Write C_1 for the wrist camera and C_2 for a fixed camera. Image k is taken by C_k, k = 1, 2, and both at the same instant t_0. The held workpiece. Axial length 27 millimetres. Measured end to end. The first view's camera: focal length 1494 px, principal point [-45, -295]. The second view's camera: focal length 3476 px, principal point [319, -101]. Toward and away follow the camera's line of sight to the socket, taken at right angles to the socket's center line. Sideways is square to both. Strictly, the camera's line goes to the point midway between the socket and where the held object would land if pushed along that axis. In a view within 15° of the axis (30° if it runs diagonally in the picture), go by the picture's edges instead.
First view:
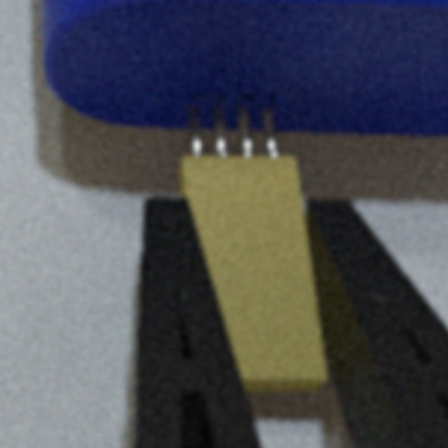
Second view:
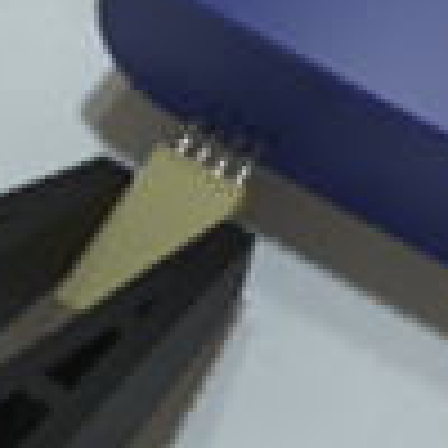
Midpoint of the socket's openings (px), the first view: [234, 97]
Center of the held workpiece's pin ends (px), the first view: [229, 107]
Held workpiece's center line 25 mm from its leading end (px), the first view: [260, 367]
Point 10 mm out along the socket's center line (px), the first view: [248, 187]
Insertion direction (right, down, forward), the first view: [0.00, -0.69, 0.73]
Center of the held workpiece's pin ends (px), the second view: [233, 130]
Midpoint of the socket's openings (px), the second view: [245, 125]
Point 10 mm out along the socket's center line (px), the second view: [193, 190]
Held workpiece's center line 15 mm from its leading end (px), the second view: [159, 240]
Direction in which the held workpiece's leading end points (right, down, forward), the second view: [0.52, -0.77, 0.38]
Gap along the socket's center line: 1.2 mm
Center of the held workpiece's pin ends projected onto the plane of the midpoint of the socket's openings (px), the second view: [239, 122]
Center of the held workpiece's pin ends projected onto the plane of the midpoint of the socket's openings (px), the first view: [227, 97]
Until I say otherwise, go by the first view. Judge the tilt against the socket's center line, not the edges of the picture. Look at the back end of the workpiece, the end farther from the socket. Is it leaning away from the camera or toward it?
Away
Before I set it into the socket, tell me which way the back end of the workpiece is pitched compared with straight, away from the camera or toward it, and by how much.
Away from the camera by 9°
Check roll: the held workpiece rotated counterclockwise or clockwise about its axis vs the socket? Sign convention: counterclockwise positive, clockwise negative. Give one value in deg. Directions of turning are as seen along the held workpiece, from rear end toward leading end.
2
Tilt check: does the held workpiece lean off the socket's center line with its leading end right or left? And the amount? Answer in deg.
Right, 1 degree
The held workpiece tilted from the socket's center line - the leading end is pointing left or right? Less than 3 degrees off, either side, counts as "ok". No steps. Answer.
ok
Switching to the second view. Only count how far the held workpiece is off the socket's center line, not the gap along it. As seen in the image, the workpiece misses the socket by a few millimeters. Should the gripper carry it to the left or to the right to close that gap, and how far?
To the right, 0.7 mm
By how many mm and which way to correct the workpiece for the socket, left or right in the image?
0.7 mm right
